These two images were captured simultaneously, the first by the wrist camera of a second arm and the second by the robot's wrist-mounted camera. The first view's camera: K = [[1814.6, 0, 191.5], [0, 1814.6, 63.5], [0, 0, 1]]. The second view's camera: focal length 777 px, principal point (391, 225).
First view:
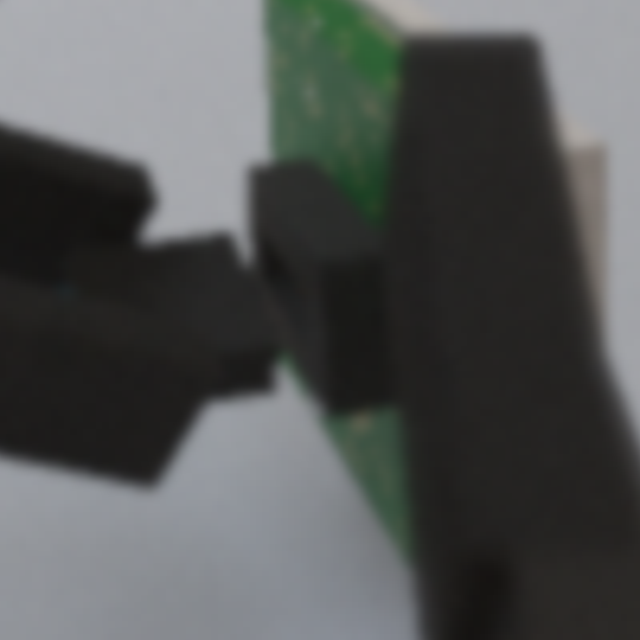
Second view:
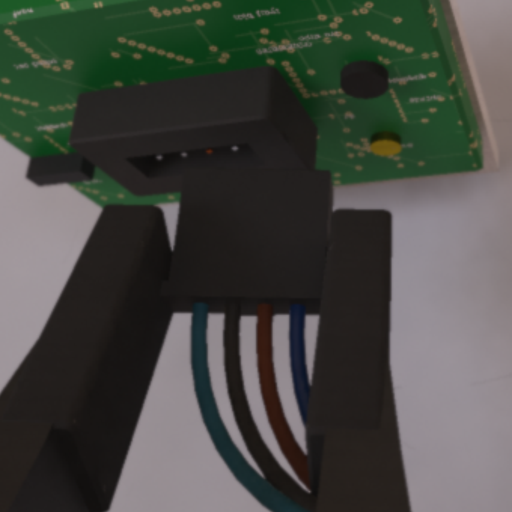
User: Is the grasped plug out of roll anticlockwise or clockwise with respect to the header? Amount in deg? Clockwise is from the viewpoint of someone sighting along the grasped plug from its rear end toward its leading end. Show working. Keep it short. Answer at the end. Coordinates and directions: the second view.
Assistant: Across its leading end, its midline runs from (190, 177) to (332, 180)
Matched to the header, that would run from (196, 186) to (328, 171)
So it's rolled about 15° clockwise
Answer: Clockwise, 15°
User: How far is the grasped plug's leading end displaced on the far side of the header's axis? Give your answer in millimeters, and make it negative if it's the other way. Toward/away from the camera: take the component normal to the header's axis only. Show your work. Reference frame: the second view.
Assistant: The second view: leading end at (261, 179), header at (195, 161)
The first view: leading end at (255, 308), header at (282, 286)
Let g be the gap along the axis, d the offset away from the second view's camera, and s the offset to the right in the second view
s ≈ 9.5 mm
In the second view it looks 1.1 mm out along the axis: 0.89 g + 0.45 d - 0.02 s = 1.1
In the first view it looks 1.9 mm across the axis (down is positive): 0.59 d + 0.8 s = 1.9
Solving: g = 6.3 mm, d = -9.7 mm
Answer: -9.7
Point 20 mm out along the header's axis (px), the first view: (111, 312)
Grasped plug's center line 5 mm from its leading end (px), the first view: (210, 315)
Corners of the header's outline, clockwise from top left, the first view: (258, 226), (305, 292), (308, 350), (262, 279)
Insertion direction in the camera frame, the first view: [0.97, -0.13, 0.19]
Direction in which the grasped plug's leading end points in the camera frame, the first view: [0.97, -0.12, 0.19]
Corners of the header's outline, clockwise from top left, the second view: (124, 158), (247, 143), (266, 165), (148, 178)
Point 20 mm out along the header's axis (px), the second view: (179, 287)
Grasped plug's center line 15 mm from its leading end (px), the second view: (251, 280)
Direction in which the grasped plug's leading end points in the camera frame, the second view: [0.02, -0.91, 0.41]
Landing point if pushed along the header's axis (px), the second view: (265, 139)
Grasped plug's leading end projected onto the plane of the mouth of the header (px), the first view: (313, 299)
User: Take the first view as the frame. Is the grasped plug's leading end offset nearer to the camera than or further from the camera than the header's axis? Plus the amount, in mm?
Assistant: Nearer, 13.4 mm
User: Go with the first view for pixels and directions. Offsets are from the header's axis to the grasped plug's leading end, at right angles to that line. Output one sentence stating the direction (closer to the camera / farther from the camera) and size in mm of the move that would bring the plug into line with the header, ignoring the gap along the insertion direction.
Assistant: Move it 13.4 mm farther from the camera.
